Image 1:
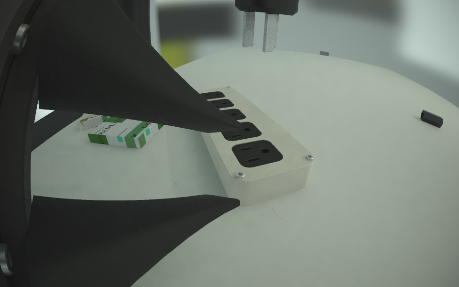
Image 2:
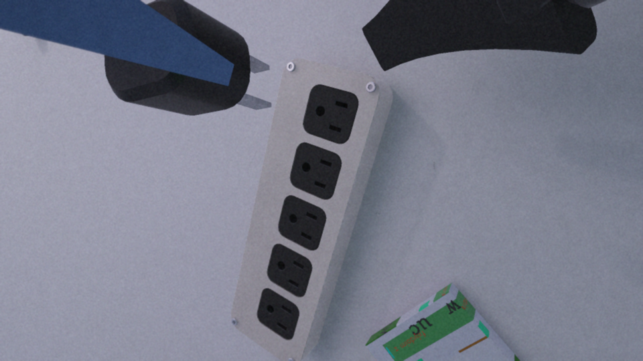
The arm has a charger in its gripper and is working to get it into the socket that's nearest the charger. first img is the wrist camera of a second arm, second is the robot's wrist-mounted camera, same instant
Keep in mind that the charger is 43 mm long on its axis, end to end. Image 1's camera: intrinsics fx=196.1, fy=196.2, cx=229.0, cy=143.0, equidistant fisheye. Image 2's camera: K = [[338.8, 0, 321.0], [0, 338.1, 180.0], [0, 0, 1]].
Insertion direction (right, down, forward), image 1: [0.02, 0.85, 0.53]
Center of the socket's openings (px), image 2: (329, 114)
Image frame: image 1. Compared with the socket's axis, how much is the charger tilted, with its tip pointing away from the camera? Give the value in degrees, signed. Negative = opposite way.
7
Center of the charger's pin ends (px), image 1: (264, 48)
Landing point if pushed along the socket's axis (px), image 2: (334, 104)
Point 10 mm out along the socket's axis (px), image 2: (320, 113)
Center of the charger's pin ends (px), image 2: (251, 90)
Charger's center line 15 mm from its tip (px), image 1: (266, 18)
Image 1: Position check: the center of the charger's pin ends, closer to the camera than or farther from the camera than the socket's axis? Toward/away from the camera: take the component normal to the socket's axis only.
Closer
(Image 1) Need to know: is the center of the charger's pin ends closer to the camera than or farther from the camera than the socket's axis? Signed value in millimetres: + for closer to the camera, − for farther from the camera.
6
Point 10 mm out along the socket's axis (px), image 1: (257, 138)
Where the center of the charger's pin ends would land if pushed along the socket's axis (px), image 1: (258, 157)
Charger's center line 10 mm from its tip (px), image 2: (232, 83)
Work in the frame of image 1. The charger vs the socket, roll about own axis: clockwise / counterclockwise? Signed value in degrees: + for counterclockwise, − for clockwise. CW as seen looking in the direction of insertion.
24
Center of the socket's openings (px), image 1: (256, 152)
